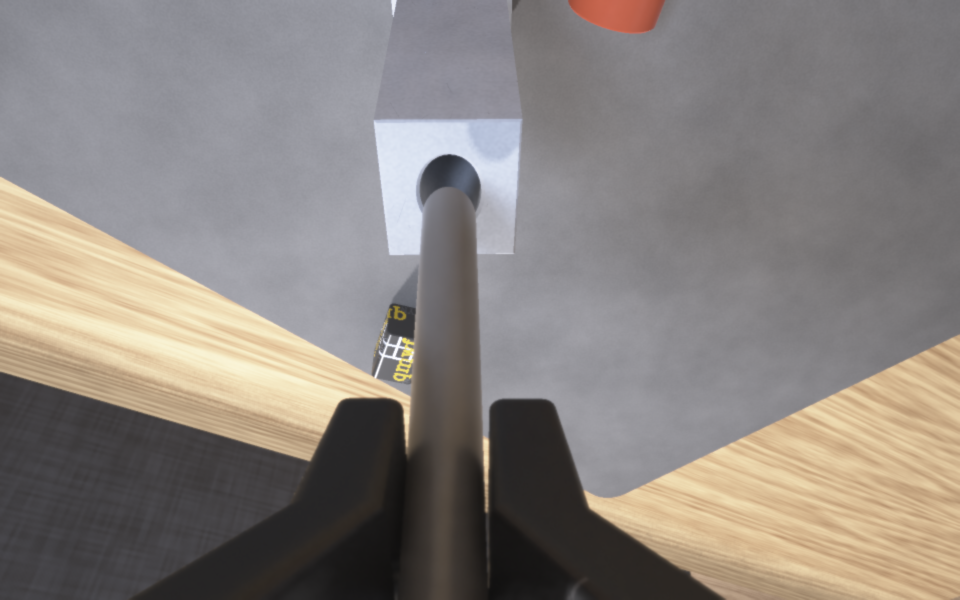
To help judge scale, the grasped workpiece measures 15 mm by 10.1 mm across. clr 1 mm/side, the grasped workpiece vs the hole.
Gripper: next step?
It's lined up and straight, so guide it straight in.
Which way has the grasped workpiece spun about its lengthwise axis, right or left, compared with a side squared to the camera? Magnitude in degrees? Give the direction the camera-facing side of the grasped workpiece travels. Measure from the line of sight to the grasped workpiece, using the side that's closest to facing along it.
2 deg left
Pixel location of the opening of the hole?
(450, 193)
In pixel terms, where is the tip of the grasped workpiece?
(449, 220)
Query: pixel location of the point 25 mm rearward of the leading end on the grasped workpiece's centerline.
(447, 315)
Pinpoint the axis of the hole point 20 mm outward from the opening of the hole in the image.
(449, 260)
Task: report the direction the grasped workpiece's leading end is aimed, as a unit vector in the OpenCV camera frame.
[-0.02, -0.70, 0.71]
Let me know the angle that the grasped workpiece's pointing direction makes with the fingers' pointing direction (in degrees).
15
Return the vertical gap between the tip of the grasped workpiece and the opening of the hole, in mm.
9
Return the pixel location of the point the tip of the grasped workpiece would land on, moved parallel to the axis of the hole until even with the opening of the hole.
(449, 193)
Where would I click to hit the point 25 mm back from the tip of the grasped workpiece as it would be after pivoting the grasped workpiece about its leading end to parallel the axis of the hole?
(446, 315)
